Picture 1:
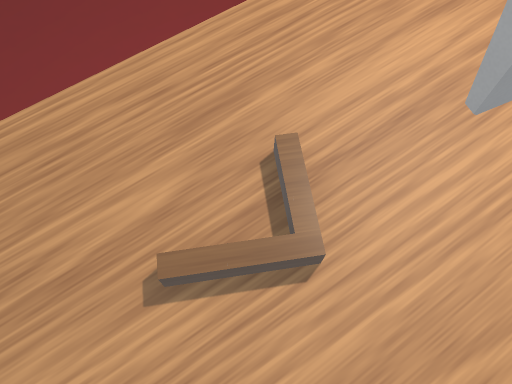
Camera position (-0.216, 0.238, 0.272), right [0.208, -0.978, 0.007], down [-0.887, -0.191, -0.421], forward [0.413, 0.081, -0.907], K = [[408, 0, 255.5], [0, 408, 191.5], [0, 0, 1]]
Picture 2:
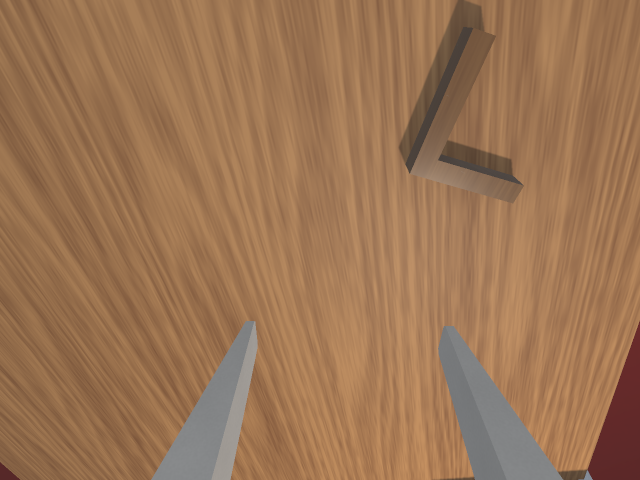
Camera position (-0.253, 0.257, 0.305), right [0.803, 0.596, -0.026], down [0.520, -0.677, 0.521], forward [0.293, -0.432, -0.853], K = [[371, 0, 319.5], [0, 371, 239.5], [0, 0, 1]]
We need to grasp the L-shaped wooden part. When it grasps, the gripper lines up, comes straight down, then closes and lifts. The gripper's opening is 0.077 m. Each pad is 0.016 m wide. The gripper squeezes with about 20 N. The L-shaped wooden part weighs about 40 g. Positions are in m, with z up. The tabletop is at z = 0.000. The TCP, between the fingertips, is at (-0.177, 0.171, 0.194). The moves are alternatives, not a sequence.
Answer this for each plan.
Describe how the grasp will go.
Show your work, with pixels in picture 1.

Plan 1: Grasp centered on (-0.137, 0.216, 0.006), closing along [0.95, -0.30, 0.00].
Open fingertips: (282, 312) and (333, 214)
Their height above the table: 0.006 m
Way in: clear.
The fingers overlap it by 0.016 m from their tips.
They meet a corner or a slope.
That's too steep for friction to hold.
Answer: It slips out as the fingers close.

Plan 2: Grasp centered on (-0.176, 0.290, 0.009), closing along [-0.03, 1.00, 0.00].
Open fingertips: (127, 284) and (244, 306)
Their height above the table: 0.009 m
Way in: clear.
The fingers overlap it by 0.012 m from their tips.
They meet a corner or a slope.
That's too steep for friction to hold.
Answer: It slips out as the fingers close.

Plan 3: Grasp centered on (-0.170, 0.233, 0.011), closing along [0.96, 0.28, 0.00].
Open fingertips: (270, 245) and (282, 371)
Their height above the table: 0.011 m
Way in: a finger hits the L-shaped wooden part at (261, 238).
Answer: A finger hits the L-shaped wooden part on the way in.

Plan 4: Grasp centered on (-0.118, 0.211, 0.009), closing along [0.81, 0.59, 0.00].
Open fingertips: (296, 188) and (349, 287)
Their height above the table: 0.009 m
Way in: a finger hits the L-shaped wooden part at (289, 183).
Answer: A finger hits the L-shaped wooden part on the way in.

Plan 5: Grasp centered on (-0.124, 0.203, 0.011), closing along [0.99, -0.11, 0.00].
Open fingertips: (318, 299) and (346, 194)
Their height above the table: 0.011 m
Way in: clear.
The fingers overlap it by 0.011 m from their tips.
They meet a corner or a slope.
That's too steep for friction to hold.
Answer: It slips out as the fingers close.
